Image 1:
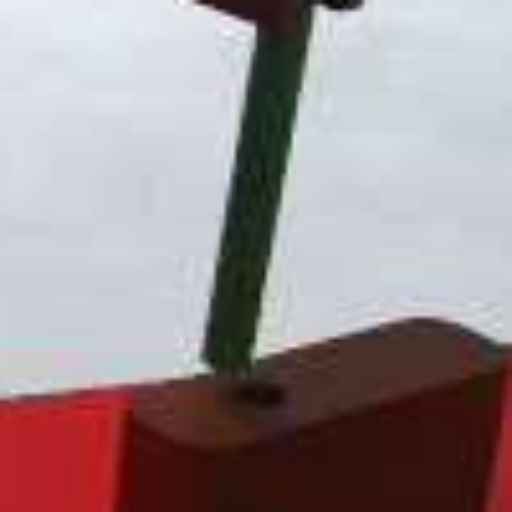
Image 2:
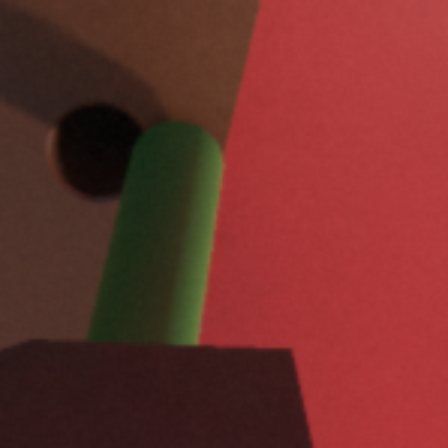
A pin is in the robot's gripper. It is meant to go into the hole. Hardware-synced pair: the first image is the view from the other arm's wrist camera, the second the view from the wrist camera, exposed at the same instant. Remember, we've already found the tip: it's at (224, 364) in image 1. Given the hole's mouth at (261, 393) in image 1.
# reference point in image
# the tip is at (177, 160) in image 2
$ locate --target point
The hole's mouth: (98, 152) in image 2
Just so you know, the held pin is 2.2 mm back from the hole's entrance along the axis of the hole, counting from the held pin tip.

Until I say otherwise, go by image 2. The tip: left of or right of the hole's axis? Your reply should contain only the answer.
Right
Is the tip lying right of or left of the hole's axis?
Right
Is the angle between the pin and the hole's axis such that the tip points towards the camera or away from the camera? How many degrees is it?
Towards, 6 degrees
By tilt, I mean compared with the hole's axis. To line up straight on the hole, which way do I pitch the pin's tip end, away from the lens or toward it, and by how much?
Away from the lens, 6°
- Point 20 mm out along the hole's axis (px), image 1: (279, 247)
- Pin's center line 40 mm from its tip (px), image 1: (279, 55)
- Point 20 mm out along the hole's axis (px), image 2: (65, 236)
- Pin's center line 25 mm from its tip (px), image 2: (147, 313)
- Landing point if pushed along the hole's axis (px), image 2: (180, 152)
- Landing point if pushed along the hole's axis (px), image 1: (223, 380)
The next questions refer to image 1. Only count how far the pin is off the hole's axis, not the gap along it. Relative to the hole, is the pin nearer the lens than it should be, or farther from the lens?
Farther
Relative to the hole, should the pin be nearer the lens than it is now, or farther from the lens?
Nearer
